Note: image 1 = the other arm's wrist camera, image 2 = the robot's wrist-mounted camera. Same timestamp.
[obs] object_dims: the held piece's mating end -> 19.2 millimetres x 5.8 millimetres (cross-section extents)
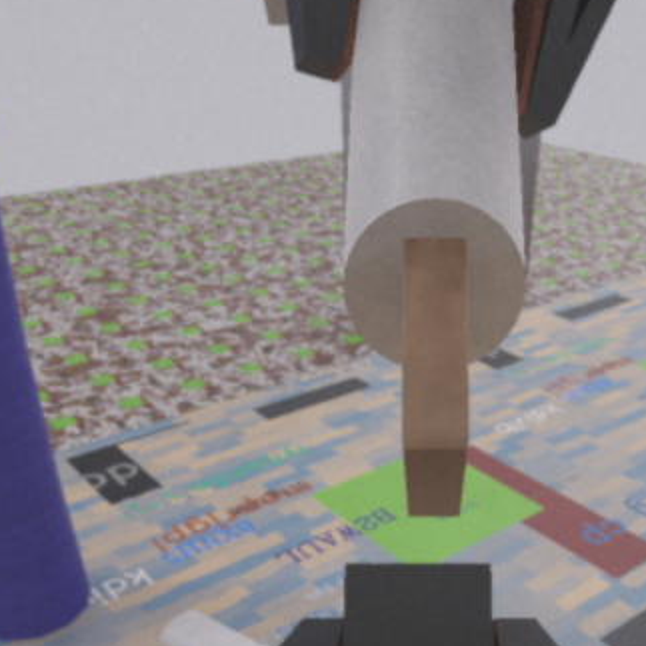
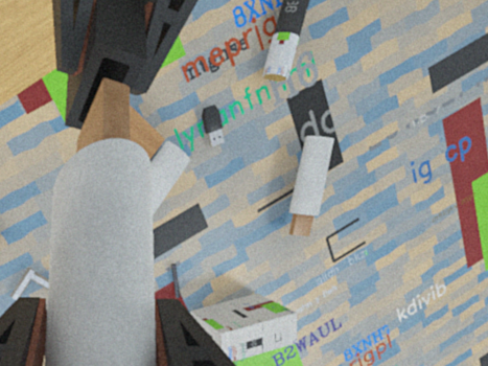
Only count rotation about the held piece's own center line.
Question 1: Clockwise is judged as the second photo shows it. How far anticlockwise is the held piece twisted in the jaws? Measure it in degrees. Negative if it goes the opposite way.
-20

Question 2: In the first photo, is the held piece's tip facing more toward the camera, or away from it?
toward

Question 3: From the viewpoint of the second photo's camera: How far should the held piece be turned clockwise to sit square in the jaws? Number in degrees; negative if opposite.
-20

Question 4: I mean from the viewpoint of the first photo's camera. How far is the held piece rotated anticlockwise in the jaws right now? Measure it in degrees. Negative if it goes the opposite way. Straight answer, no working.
20

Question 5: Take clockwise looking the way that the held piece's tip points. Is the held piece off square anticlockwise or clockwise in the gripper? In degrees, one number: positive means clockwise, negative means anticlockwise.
20
